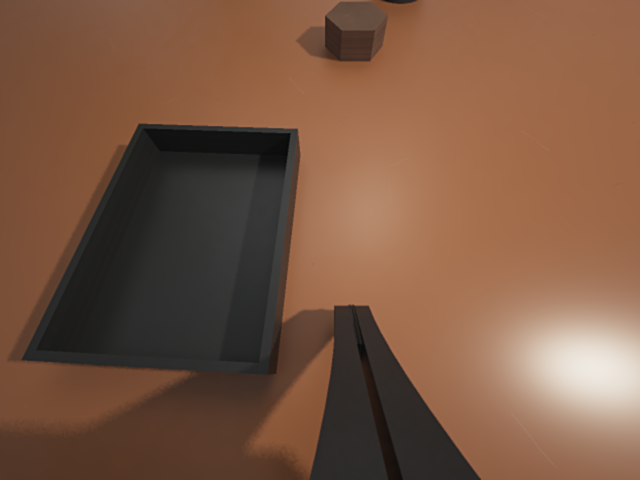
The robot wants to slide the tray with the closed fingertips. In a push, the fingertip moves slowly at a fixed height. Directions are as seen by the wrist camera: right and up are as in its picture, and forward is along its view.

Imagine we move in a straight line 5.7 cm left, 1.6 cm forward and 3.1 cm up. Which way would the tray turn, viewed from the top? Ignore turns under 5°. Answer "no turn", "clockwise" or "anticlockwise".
no turn
